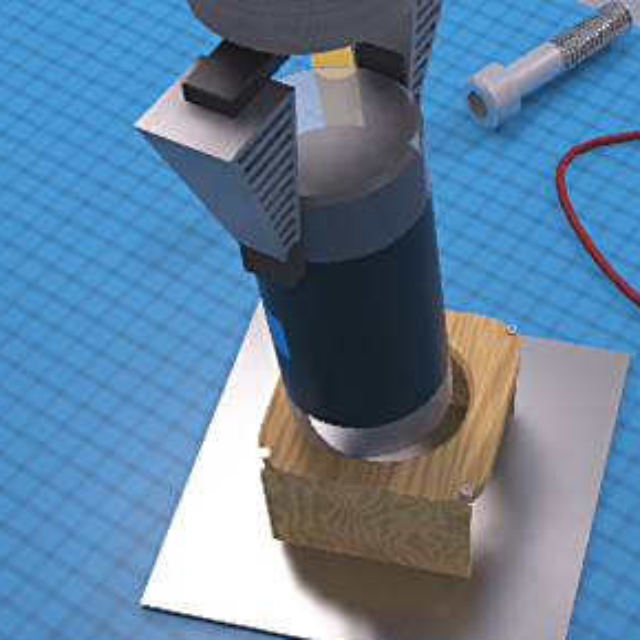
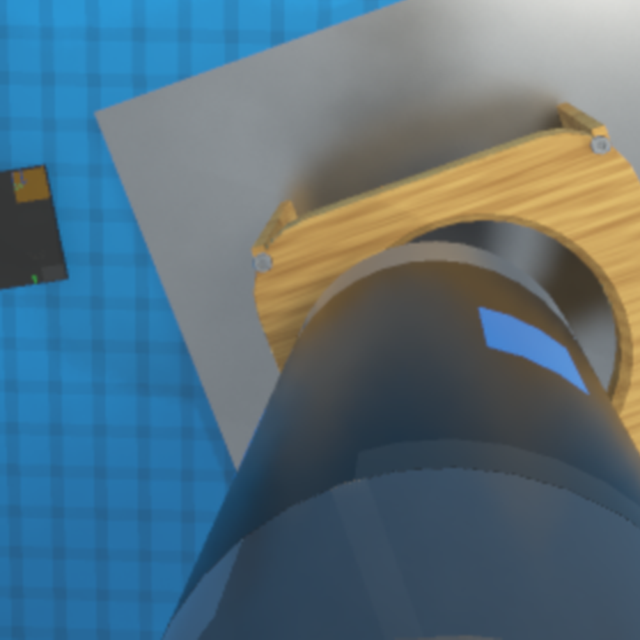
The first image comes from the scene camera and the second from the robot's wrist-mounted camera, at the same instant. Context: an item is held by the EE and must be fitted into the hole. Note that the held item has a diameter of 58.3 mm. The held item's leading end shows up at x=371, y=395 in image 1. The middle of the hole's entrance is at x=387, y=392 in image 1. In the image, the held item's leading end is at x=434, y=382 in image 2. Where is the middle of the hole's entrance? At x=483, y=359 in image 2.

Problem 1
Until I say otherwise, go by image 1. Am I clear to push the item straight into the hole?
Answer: No. Swing the item's tail end 4° right, pivoting on its leading end. Shift the item 6.1 mm right and 8.9 mm farther from the camera. Then push it straight in.
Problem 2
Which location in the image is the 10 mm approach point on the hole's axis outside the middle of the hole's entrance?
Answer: x=386, y=374
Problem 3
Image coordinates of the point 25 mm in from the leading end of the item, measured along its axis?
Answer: x=362, y=347
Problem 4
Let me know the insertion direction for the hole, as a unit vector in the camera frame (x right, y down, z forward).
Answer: [0.04, 0.49, 0.87]
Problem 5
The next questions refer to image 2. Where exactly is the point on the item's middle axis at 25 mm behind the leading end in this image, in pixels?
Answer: x=437, y=439
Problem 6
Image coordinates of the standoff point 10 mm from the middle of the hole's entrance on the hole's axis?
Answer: x=488, y=380
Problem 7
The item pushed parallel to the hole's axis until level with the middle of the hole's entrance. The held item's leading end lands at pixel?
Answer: x=433, y=361
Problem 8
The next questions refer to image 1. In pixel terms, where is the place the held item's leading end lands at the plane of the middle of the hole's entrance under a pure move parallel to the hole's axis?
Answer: x=372, y=413
